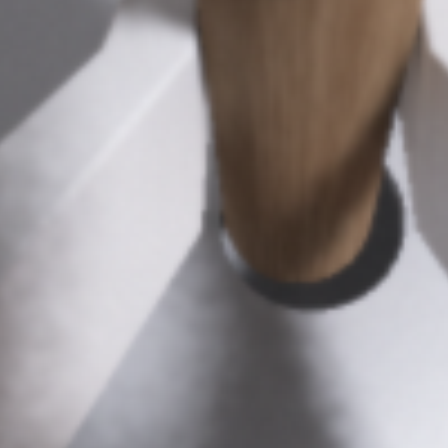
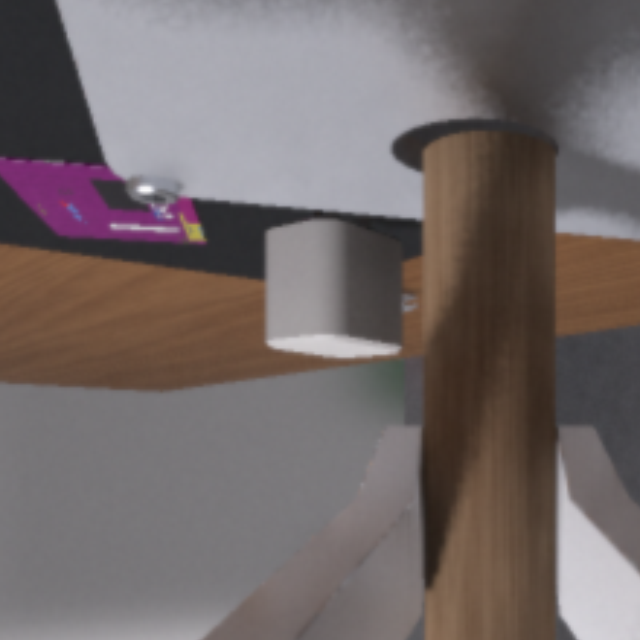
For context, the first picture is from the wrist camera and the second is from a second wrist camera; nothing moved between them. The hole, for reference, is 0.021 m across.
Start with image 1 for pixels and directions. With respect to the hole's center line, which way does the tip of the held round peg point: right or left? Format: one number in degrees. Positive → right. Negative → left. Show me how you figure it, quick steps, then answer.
Tip at (297, 209)
50 mm back along its center line: (307, 22)
If it were straight, that would be at (307, 22)
The difference has a component of 0.0 px right
At about 12.8 px/mm, that's 0.0 / 12.8 = 0.0 mm
Its tail end leans asin(0.0 / 50) = 0° that way
Answer: 0
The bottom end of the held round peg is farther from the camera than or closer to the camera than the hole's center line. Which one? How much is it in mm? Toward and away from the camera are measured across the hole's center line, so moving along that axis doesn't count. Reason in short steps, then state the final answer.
Image 1: tip at (297, 209), hole at (313, 218)
Image 2: tip at (489, 156), hole at (475, 152)
Let g be the gap along the axis, d the offset away from image 1's camera, and s the offset to the right in image 1
s ≈ -1.9 mm
In image 1 it looks 0.8 mm out along the axis: 0.28 g + 0.96 d + 0.02 s = 0.8
In image 2 it looks 0.5 mm out along the axis: 0.94 g + 0.34 d - 0.03 s = 0.5
Solving: g = 0.2 mm, d = 0.8 mm
Answer: 0.8 mm farther
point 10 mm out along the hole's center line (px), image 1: (315, 191)
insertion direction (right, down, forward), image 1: [-0.02, 0.43, 0.90]
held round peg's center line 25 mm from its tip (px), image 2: (489, 354)
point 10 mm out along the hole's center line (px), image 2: (475, 232)
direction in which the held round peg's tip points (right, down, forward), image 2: [0.00, -1.00, -0.01]
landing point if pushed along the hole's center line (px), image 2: (489, 155)
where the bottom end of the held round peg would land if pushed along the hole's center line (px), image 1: (297, 209)
